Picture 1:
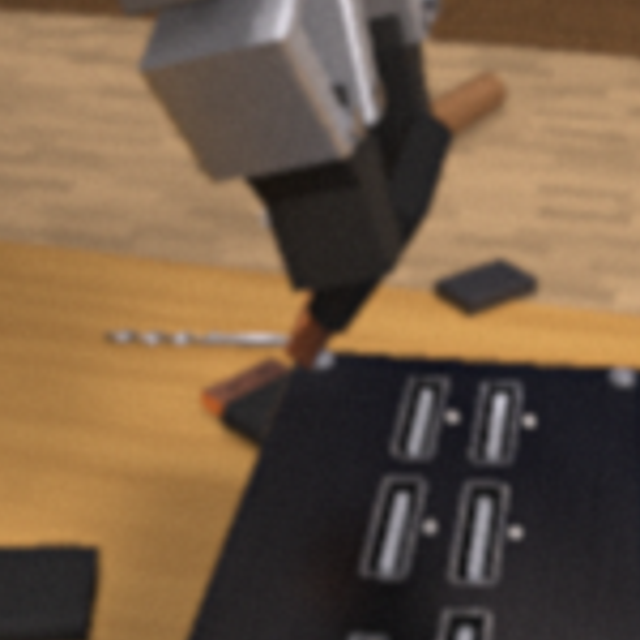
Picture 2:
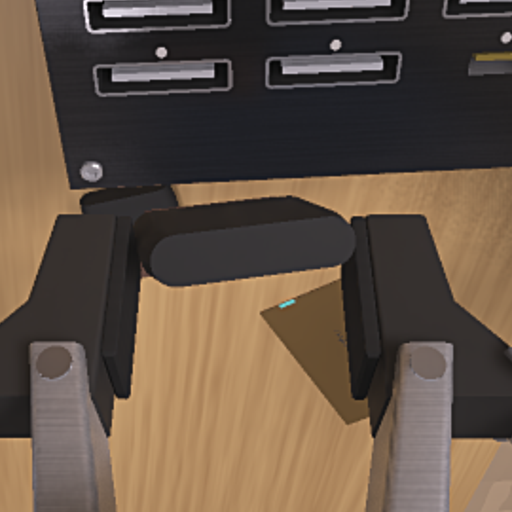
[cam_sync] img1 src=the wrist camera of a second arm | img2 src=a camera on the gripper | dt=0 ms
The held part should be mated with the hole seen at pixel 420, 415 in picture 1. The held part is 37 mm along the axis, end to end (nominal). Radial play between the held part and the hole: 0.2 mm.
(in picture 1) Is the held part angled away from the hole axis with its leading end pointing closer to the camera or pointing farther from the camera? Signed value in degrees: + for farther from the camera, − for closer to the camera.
+16
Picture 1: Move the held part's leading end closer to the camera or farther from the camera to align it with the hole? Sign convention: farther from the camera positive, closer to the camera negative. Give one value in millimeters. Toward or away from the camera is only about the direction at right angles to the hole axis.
+5.1
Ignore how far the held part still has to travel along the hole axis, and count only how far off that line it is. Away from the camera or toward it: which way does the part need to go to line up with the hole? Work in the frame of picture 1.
away
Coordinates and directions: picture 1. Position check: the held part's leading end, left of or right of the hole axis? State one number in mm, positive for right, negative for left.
-18.3
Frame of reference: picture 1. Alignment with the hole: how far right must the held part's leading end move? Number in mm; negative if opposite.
+18.3
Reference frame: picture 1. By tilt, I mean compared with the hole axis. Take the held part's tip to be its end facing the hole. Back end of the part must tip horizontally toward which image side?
Left
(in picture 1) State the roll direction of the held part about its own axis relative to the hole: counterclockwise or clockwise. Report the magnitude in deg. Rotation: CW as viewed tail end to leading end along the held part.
0 degrees
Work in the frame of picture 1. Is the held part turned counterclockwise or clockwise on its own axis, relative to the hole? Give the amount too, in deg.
0 degrees
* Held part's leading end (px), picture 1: [313, 316]
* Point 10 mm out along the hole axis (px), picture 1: [420, 367]
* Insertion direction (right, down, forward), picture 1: [-0.08, 0.90, 0.43]
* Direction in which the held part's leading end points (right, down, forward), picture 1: [-0.59, 0.66, 0.46]
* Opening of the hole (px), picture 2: [163, 77]
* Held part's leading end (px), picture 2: [212, 217]
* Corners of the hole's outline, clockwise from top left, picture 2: [95, 67], [228, 61], [229, 87], [99, 93]
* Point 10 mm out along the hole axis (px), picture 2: [162, 104]
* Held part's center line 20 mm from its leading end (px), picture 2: [232, 233]
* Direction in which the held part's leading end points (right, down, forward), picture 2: [-0.19, -0.09, 0.98]
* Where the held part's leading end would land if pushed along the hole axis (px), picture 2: [207, 147]
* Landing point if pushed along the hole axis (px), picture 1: [319, 433]
